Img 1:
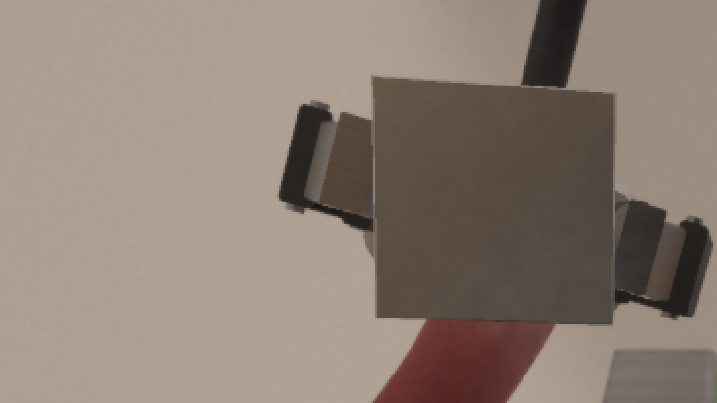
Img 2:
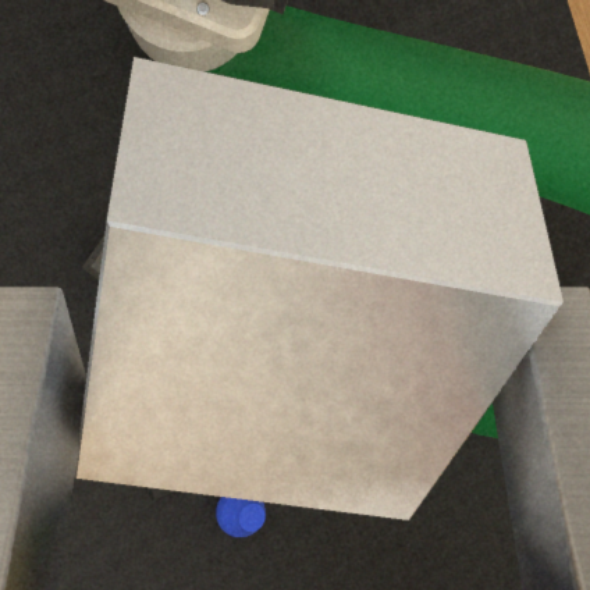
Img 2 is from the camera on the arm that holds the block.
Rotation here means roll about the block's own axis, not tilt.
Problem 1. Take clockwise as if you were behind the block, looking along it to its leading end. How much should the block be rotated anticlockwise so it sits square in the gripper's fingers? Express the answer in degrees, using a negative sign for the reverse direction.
14
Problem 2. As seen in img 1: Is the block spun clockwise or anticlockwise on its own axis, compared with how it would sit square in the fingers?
anticlockwise
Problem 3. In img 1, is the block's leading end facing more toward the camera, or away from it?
toward
